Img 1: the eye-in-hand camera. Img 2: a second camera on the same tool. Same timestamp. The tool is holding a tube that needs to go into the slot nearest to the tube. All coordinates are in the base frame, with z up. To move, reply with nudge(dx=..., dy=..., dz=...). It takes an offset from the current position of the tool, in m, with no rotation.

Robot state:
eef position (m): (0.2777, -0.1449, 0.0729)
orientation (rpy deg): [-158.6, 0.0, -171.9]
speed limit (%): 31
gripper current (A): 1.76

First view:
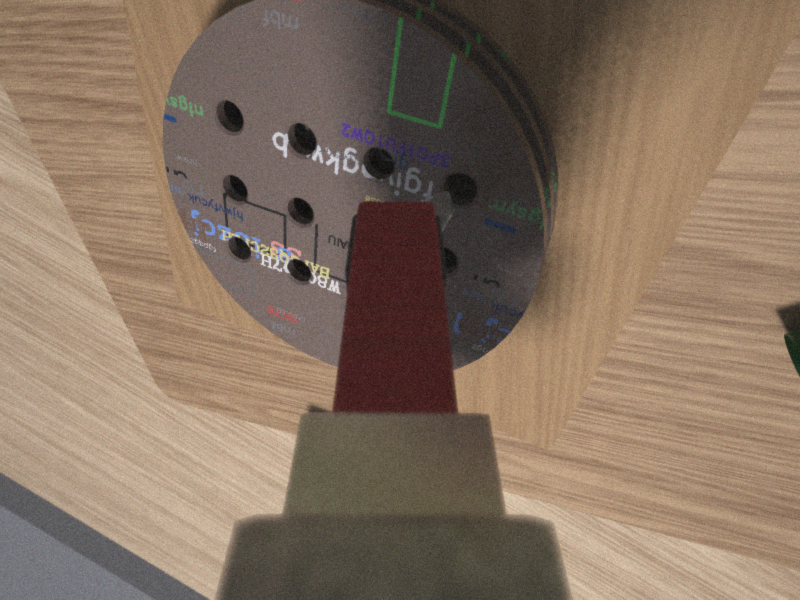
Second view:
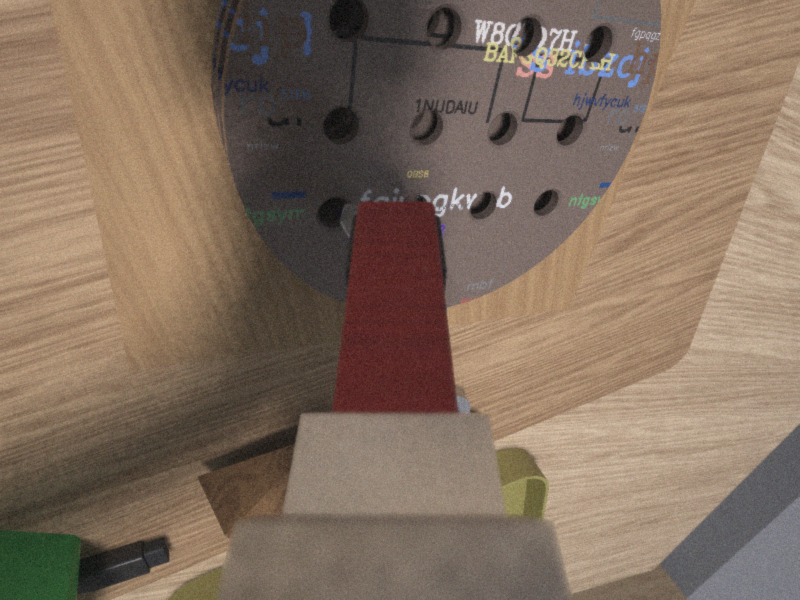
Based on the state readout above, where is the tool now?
(0.2777, -0.1449, 0.0729)
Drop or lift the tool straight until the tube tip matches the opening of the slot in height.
nudge(dx=0.0000, dy=0.0000, dz=-0.0002)
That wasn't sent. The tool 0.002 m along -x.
nudge(dx=-0.0020, dy=0.0000, dz=0.0000)
